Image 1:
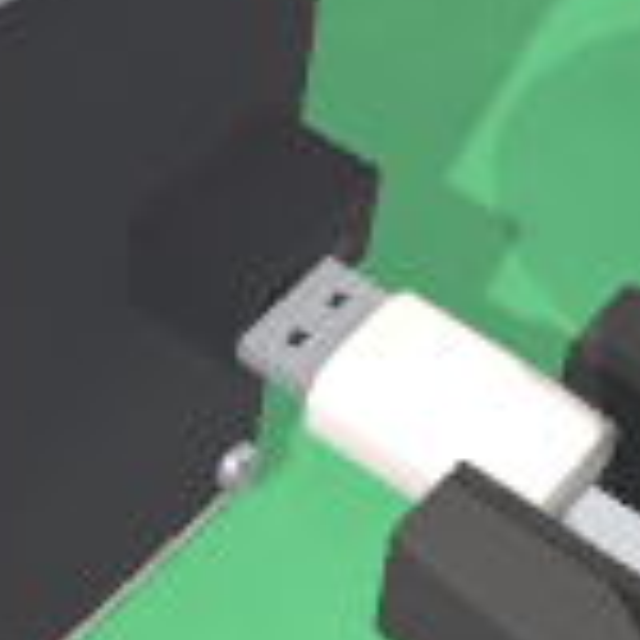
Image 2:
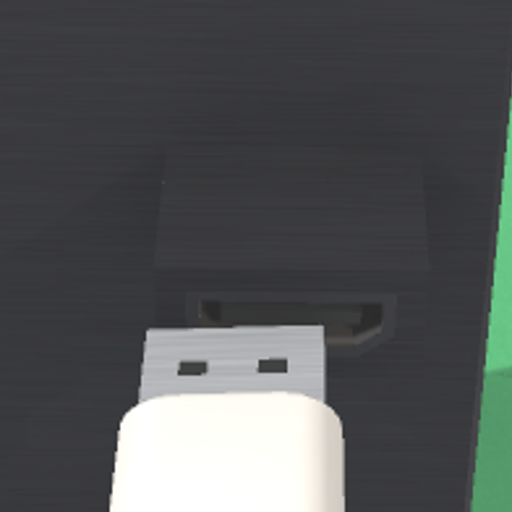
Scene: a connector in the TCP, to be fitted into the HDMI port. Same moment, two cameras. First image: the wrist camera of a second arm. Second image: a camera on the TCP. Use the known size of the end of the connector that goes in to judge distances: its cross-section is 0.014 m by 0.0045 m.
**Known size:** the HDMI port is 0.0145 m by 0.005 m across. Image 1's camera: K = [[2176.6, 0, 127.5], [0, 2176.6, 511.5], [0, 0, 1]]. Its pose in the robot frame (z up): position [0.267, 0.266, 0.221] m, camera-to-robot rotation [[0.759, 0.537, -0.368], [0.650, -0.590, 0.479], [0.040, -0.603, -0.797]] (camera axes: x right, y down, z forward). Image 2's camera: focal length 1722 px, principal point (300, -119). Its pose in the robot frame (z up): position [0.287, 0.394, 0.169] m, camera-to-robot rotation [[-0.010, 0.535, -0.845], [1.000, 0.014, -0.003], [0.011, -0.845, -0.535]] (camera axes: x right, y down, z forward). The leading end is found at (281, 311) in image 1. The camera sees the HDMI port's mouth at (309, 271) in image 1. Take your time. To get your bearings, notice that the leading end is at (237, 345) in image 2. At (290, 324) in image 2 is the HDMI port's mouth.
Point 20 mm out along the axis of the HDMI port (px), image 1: (476, 376)
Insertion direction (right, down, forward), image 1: [-0.76, -0.54, 0.37]
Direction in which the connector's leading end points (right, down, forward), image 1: [-0.76, -0.54, 0.37]
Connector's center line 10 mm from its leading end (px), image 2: (231, 447)
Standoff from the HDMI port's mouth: 0.2 mm
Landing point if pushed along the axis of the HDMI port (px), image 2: (237, 343)
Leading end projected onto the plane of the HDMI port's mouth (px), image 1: (280, 310)

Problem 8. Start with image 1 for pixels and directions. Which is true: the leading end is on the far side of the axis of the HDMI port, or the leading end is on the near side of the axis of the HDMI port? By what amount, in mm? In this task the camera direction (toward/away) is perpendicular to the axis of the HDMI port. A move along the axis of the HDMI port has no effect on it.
Near side, 0.9 mm

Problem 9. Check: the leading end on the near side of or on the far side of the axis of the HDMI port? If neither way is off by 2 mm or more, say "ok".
ok

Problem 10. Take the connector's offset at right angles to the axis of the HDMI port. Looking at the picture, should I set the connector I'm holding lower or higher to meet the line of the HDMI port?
higher

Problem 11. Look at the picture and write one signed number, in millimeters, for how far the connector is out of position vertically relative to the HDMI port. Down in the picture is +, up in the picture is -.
+4.7 mm

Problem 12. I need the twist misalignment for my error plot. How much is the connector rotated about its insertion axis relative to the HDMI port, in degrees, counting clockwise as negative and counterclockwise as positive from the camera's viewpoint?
3.7°

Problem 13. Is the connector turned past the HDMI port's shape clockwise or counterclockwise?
counterclockwise

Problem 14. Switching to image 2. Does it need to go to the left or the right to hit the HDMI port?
right

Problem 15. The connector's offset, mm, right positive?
-4.2 mm
